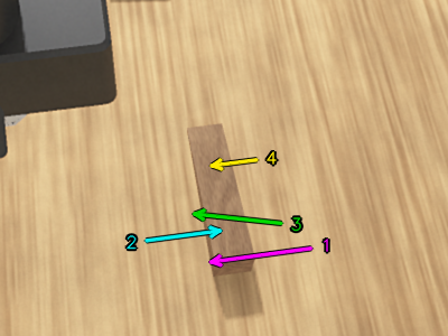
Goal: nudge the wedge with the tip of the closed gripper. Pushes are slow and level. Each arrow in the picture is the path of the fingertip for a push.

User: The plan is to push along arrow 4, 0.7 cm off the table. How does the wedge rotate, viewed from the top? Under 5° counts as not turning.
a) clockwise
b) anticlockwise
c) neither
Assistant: b

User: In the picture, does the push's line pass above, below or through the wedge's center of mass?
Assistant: Above it

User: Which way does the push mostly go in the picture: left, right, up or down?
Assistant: left
